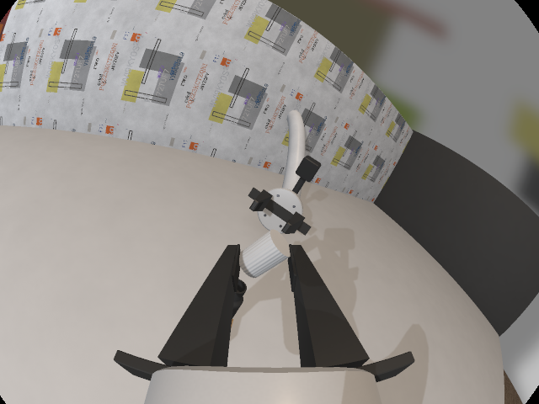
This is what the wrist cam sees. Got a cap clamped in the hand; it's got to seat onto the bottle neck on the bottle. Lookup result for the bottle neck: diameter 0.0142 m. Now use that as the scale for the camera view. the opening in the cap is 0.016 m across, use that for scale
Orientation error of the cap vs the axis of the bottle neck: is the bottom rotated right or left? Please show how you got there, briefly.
Bottom at [248, 264]
20 mm back along its center line: [270, 249]
If it were straight, that would be at [260, 243]
The difference has a component of 12.5 px right
At about 1.58 px/mm, that's 12.5 / 1.58 = 7.9 mm
Its top leans asin(7.9 / 20) = 23° that way, so its bottom points left
Answer: left
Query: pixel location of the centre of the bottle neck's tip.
[238, 285]
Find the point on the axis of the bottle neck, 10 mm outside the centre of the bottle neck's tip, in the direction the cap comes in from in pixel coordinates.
[242, 277]
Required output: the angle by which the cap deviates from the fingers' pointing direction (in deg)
88 degrees
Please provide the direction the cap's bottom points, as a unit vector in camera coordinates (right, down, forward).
[-0.74, 0.59, 0.33]
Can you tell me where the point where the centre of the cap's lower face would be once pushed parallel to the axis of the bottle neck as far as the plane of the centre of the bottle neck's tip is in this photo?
[238, 284]
